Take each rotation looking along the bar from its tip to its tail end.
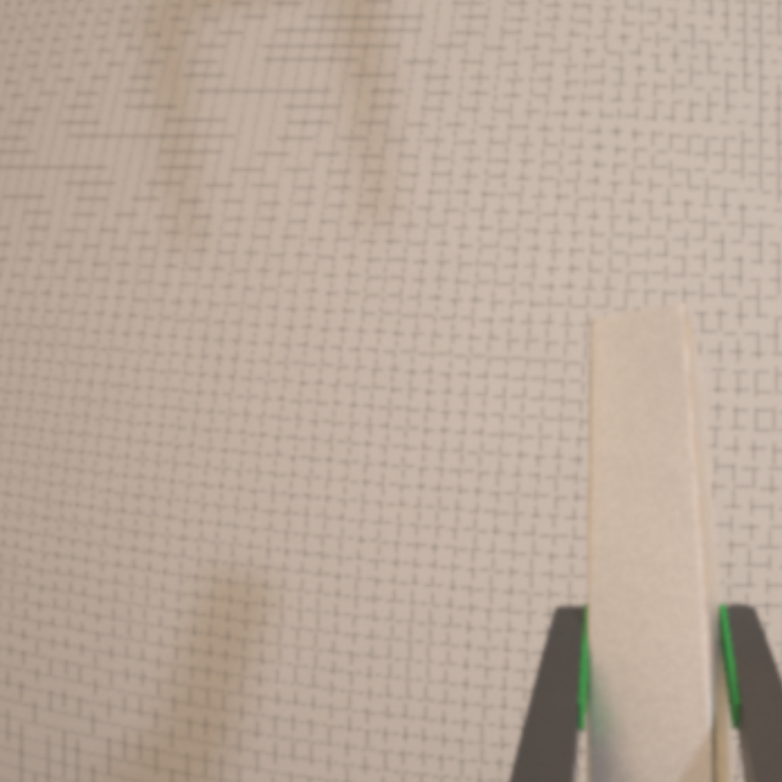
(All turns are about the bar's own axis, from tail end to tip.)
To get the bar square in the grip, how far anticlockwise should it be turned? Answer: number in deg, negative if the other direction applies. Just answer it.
14
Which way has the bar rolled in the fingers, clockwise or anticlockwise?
clockwise
